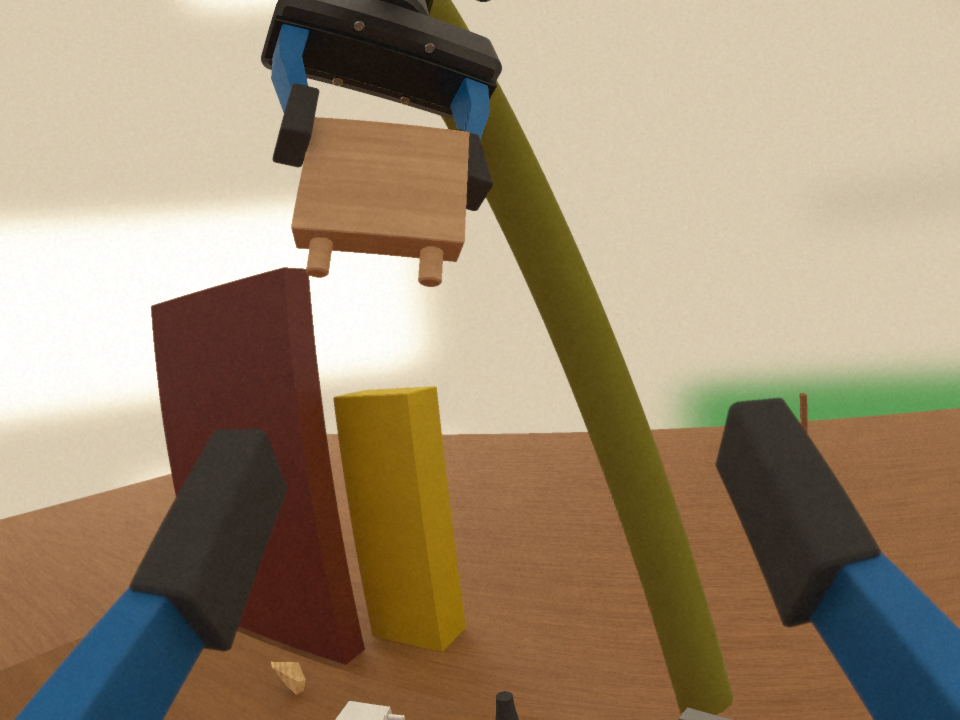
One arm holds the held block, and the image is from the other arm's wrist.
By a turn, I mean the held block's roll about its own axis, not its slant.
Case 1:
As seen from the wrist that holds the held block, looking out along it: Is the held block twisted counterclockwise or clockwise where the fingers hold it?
clockwise

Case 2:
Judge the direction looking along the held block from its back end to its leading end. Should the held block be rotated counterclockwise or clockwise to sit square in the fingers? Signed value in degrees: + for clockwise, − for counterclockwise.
-16

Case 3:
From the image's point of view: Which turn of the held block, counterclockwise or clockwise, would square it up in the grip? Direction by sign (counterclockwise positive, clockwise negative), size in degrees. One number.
-16
